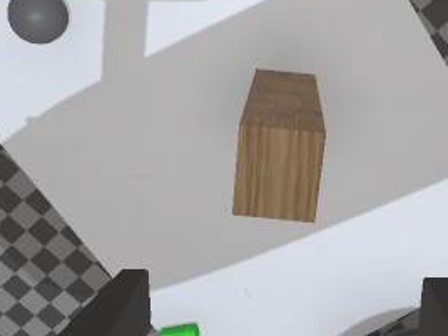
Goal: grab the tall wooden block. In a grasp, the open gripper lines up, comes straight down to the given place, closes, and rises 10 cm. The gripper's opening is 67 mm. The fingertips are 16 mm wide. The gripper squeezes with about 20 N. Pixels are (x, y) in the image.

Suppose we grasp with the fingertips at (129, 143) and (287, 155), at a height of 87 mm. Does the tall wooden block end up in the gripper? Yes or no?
No
